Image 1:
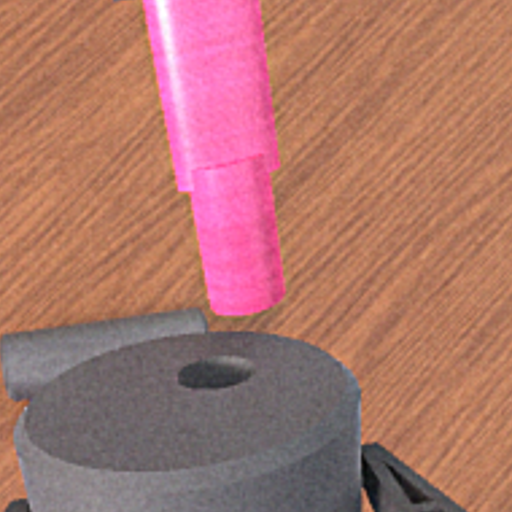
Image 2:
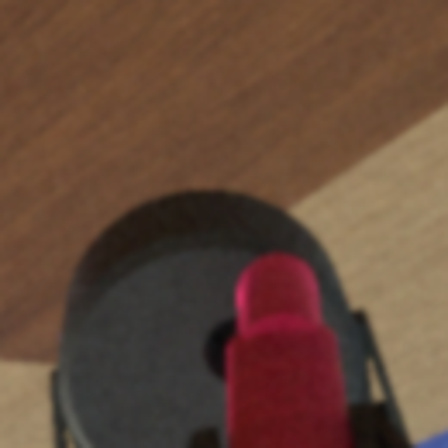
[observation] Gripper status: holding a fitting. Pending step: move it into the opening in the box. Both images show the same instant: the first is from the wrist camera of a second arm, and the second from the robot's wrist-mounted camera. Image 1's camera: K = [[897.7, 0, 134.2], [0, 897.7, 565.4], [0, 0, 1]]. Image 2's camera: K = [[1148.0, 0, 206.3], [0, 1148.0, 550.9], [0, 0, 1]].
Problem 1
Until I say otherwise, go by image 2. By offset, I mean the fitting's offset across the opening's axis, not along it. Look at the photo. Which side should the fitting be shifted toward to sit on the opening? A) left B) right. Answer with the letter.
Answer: A

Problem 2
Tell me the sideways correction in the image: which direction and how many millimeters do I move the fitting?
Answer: Left, 7.9 mm

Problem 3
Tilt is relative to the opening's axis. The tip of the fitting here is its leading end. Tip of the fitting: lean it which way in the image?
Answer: Left

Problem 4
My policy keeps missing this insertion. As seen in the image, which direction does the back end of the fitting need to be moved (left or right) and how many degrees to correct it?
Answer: Right, 4 degrees

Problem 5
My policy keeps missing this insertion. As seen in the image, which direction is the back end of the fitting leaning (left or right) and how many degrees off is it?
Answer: Left, 4 degrees

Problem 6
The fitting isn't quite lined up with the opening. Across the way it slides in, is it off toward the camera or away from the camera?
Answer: toward
